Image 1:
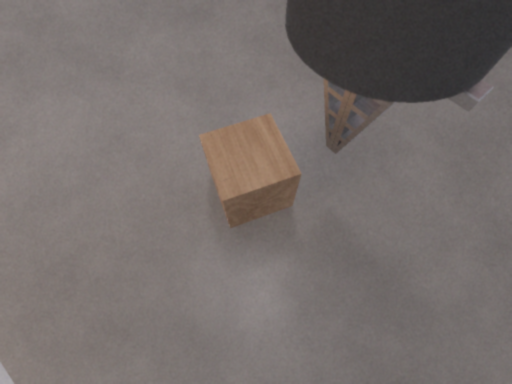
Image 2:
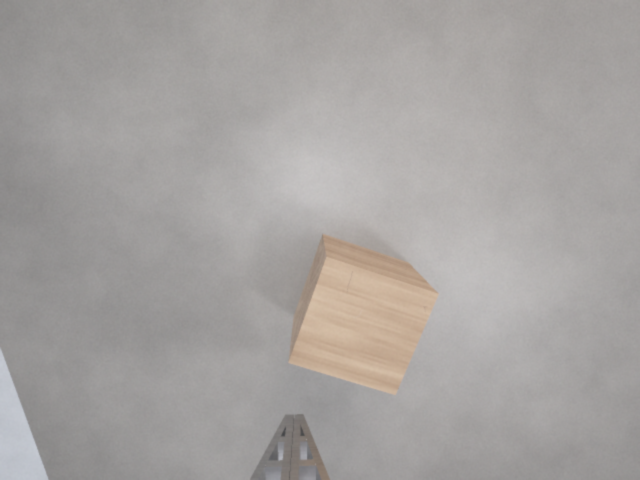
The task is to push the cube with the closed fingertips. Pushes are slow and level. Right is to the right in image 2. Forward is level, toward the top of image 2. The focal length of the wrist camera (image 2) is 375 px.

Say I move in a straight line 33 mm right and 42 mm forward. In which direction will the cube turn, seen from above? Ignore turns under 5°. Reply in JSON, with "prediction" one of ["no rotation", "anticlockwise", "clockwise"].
{"prediction": "anticlockwise"}

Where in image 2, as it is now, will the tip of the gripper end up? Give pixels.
[368, 337]

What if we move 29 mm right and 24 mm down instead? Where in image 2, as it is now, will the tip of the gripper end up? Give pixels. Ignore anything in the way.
[350, 390]

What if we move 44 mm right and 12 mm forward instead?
[390, 398]

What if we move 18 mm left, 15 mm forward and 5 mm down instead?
[256, 388]

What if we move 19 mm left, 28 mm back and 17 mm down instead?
[260, 449]
